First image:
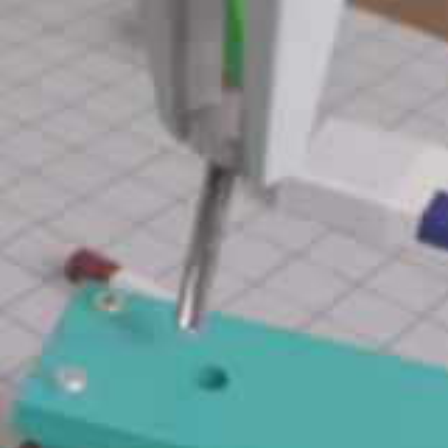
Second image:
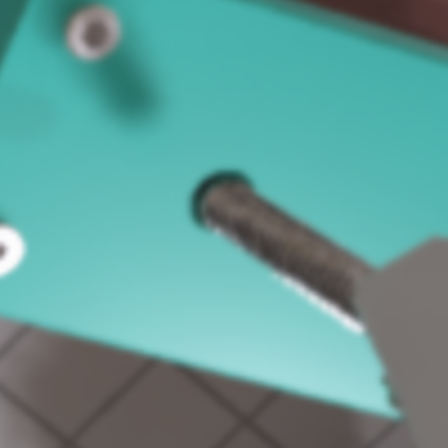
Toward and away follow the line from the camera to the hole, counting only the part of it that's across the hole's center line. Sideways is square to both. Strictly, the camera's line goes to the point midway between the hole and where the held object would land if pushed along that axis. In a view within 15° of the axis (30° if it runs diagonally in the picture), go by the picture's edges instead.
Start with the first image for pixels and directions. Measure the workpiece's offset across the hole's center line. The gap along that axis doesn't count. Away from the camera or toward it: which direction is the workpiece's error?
Away from the camera.

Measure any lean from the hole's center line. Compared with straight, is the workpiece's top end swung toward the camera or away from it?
The top end is swung away from the camera.

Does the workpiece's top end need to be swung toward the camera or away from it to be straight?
The top end needs to be swung toward the camera.

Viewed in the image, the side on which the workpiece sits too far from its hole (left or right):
Left

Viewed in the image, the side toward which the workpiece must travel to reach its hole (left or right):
Right

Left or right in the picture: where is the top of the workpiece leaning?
Right

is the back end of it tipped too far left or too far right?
right

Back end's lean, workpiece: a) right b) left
a
